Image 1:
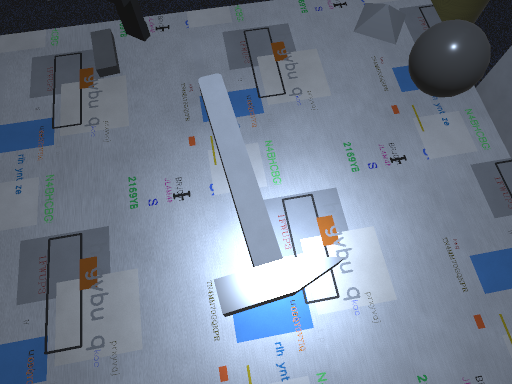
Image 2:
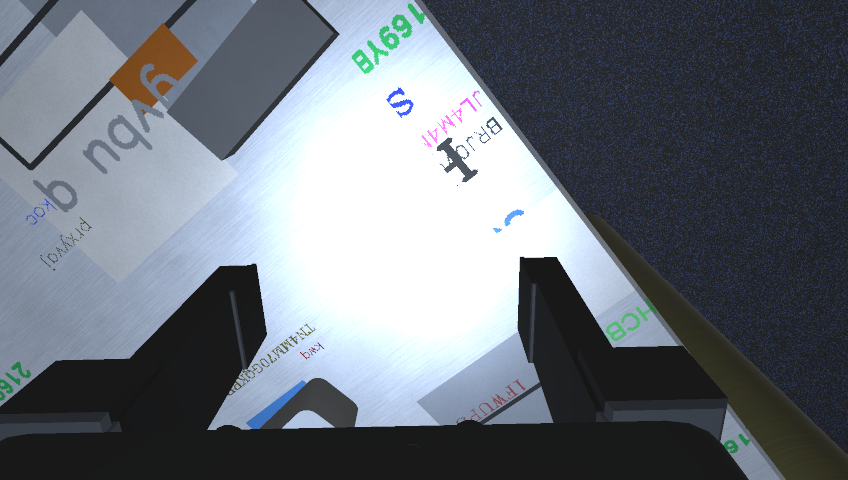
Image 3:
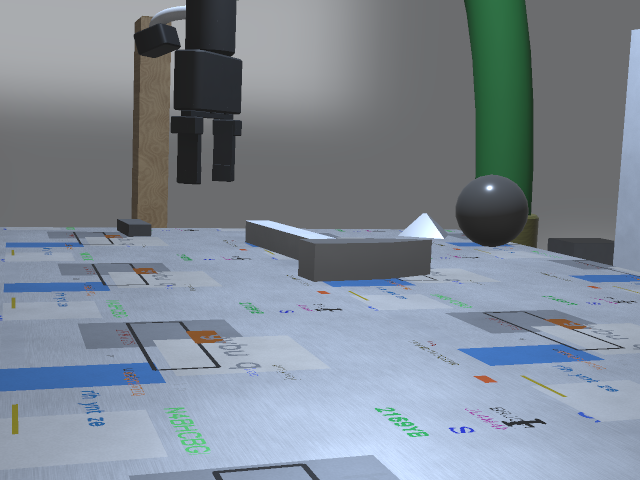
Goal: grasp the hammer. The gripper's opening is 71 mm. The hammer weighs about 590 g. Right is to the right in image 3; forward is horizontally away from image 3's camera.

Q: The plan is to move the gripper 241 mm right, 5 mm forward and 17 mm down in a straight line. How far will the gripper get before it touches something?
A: All the way
